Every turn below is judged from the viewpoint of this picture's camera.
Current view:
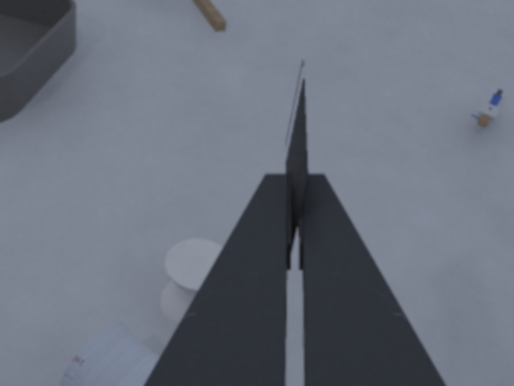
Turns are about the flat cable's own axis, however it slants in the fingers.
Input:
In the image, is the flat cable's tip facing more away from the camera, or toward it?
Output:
Away
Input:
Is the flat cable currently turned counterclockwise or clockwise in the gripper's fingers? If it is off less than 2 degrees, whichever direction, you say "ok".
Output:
Clockwise
